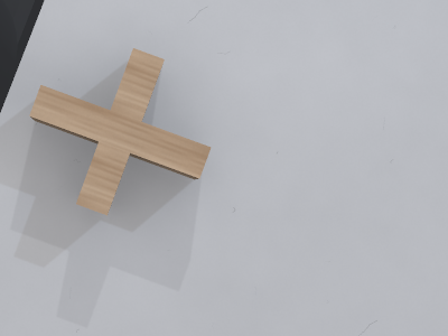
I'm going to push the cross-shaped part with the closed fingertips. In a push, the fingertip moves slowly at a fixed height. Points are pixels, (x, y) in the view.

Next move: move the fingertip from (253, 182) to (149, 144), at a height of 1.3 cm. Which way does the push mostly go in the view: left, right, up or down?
left

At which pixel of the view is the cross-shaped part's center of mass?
(120, 133)

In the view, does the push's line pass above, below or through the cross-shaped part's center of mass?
Through it

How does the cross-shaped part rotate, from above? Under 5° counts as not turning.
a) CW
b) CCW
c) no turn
c
